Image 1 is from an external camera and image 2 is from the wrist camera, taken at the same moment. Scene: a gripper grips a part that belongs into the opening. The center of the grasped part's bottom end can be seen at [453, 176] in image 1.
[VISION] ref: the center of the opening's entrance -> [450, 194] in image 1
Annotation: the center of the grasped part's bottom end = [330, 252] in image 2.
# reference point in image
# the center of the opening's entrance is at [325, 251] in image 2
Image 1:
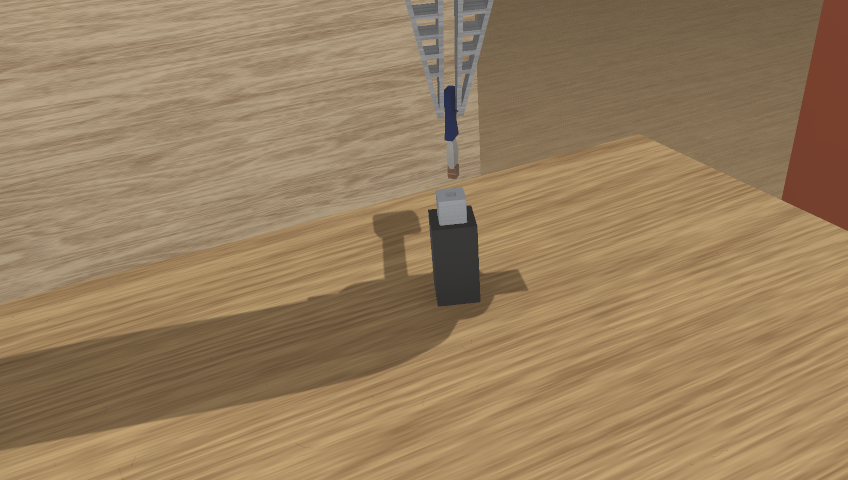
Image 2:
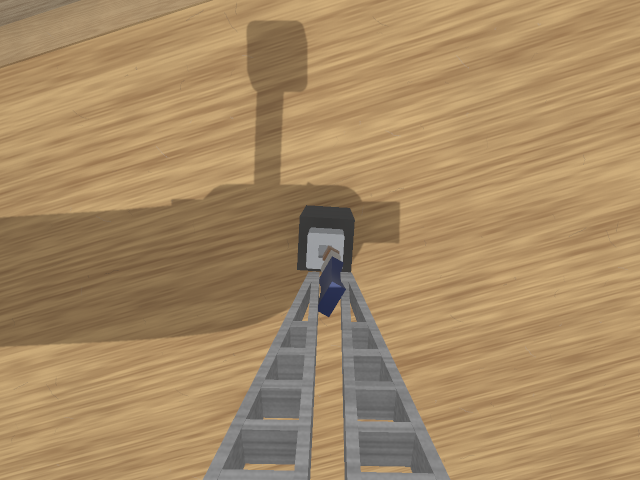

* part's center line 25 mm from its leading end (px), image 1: [451, 139]

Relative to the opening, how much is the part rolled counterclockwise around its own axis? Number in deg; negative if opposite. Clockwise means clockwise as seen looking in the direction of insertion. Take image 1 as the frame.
-26

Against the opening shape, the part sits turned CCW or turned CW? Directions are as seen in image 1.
CW

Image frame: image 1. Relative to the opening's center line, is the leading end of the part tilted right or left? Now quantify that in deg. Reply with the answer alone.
0°
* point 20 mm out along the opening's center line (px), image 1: [448, 164]
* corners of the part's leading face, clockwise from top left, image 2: [328, 245], [338, 250], [333, 260], [323, 254]
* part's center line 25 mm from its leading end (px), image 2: [330, 270]

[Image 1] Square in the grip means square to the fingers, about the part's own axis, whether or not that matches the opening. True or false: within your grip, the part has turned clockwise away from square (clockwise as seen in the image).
True

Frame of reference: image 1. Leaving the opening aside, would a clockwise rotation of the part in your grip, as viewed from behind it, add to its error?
Yes
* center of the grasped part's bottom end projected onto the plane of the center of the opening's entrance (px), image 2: [330, 248]

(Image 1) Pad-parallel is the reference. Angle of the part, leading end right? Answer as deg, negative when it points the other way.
0

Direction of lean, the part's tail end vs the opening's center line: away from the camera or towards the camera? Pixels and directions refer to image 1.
towards

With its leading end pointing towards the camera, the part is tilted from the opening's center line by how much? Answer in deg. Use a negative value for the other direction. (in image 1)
-3
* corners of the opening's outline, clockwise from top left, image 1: [445, 192], [455, 191], [456, 196], [446, 197]
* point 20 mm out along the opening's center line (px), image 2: [324, 261]
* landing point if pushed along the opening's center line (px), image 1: [454, 192]

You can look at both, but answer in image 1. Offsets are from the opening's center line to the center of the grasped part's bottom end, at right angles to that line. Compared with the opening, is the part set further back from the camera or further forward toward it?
Further back

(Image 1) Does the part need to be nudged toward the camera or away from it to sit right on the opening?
Toward it

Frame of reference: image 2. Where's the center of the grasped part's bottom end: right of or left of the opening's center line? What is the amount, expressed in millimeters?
3 mm right

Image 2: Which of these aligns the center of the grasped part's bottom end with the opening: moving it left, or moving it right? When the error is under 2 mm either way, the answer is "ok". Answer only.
left
